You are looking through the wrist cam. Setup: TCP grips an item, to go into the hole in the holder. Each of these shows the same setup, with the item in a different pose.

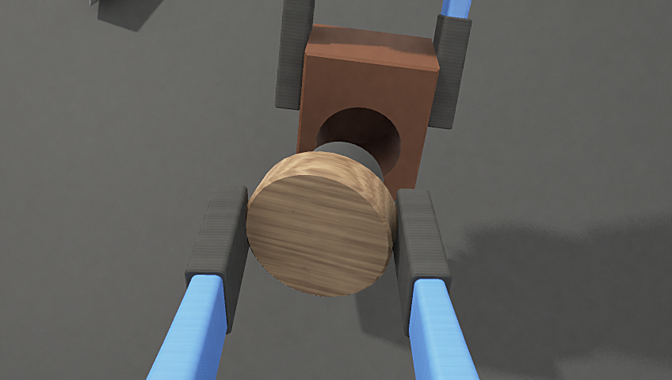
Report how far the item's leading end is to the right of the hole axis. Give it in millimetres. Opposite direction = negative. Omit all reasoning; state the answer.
-5
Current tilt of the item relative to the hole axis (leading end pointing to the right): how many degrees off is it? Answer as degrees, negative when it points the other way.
9.9
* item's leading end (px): (342, 178)

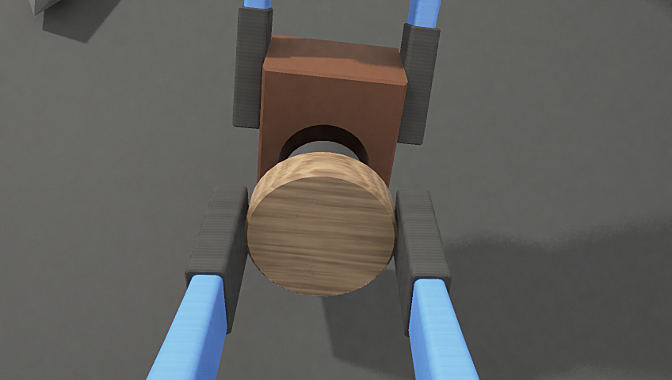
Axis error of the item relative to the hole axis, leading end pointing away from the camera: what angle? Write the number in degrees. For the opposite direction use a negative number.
0.0
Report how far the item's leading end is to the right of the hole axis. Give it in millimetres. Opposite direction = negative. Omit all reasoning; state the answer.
0
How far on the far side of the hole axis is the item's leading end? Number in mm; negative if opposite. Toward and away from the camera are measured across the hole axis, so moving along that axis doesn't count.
0
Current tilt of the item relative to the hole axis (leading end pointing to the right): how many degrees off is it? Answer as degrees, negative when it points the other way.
0.0
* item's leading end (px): (323, 177)

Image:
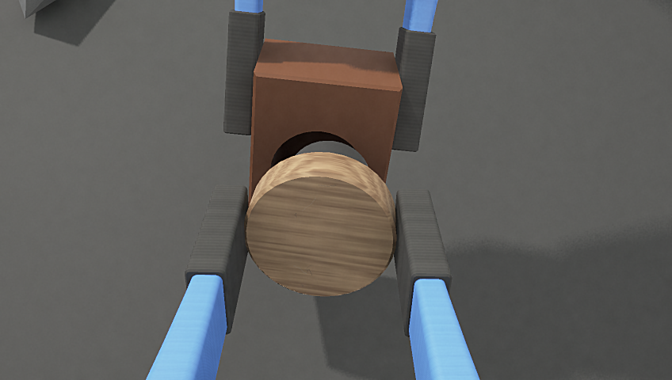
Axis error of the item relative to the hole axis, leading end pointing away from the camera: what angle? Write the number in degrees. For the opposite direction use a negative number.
-0.2
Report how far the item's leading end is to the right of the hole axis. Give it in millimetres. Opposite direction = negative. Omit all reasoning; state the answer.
4
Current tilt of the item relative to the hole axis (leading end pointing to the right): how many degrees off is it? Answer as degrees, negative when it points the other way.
4.0
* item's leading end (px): (329, 177)
